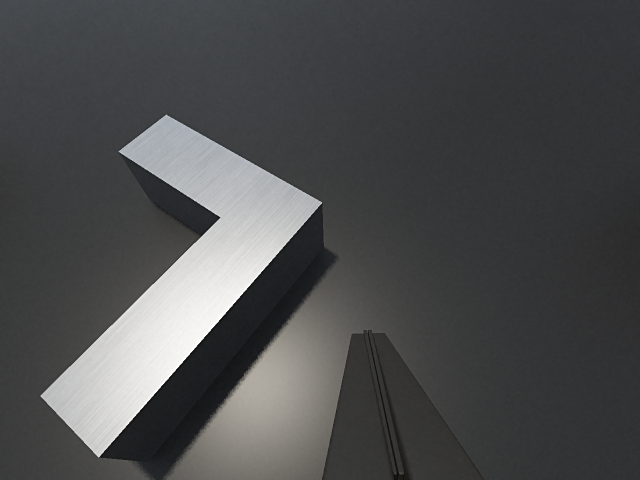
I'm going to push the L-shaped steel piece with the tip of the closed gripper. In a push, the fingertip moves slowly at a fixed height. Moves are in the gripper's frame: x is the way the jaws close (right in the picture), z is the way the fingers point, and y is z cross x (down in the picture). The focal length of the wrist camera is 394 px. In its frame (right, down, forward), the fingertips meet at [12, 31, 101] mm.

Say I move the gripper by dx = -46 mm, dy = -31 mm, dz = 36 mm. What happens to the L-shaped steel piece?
It slides, and turns counterclockwise by about 30° (seen from above).

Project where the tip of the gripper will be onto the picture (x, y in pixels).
[212, 212]

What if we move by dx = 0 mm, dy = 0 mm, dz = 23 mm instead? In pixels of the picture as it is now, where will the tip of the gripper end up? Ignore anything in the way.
[359, 315]
